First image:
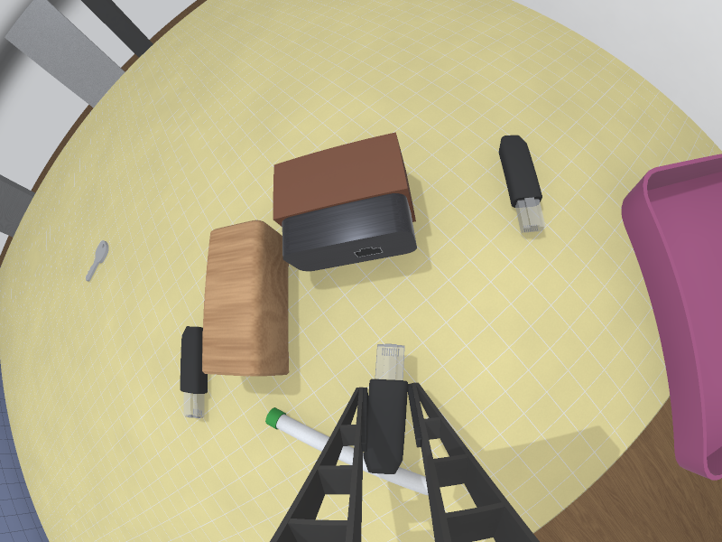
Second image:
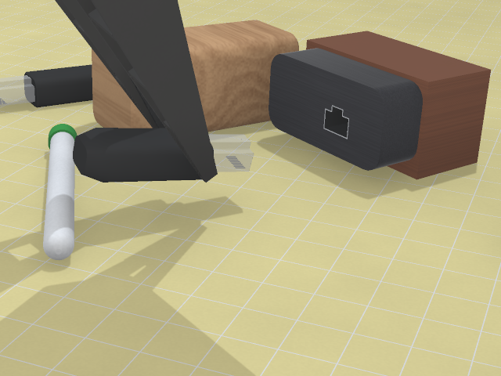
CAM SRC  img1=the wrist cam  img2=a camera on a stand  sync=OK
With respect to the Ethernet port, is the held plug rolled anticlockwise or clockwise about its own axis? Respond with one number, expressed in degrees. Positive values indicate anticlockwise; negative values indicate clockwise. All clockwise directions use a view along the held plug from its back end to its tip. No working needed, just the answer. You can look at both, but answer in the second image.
-11
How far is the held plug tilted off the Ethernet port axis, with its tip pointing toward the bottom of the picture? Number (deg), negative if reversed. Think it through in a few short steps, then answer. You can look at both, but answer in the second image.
Tip at (243, 153)
50 mm back along its center line: (94, 154)
If it were straight, that would be at (104, 184)
The difference has a component of 31.5 px toward the top of the picture
At about 3.45 px/mm, that's 31.5 / 3.45 = 9.1 mm
Its back end leans asin(9.1 / 50) = 10° that way, so its tip points toward the bottom of the picture
Answer: 10
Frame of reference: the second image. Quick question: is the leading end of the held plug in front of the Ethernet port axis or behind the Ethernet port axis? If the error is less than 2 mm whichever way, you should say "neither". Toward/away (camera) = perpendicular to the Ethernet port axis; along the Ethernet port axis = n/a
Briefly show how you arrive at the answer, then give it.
The second image: tip at (243, 153), Ethernet port at (336, 123)
The first image: tip at (390, 345), Ethernet port at (368, 252)
Let g be the gap along the axis, d the offset away from the second image's camera, and s the offset downward in the second image
s ≈ 2.9 mm
In the second image it looks 30.5 mm out along the axis: 0.76 g + 0.65 d = 30.5
In the first image it looks 4.9 mm across the axis (right is positive): -0.8 d + 0.6 s = 4.9
Solving: g = 43.5 mm, d = -4.0 mm
Answer: In front
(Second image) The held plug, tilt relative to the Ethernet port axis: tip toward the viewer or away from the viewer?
Toward
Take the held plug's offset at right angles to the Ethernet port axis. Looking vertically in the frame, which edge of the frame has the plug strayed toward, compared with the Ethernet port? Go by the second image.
The bottom edge
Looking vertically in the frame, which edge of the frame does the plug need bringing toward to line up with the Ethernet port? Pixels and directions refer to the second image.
The top edge
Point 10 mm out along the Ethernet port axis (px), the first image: (371, 273)
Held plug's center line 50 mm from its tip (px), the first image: (382, 461)
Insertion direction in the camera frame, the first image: [-0.10, -0.95, 0.29]
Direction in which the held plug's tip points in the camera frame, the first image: [0.08, -0.92, 0.38]
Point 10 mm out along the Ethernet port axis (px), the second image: (314, 128)
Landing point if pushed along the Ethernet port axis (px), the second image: (345, 130)
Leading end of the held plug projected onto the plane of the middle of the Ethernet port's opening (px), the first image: (379, 251)
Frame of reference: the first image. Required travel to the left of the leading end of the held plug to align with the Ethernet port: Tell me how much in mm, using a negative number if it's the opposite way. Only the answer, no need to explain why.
4.9
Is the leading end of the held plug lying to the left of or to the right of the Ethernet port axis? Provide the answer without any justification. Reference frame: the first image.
Right
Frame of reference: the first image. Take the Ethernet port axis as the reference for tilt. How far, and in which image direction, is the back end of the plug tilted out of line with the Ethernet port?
10° to the left
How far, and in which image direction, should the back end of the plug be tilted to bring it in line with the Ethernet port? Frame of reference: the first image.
10° to the right
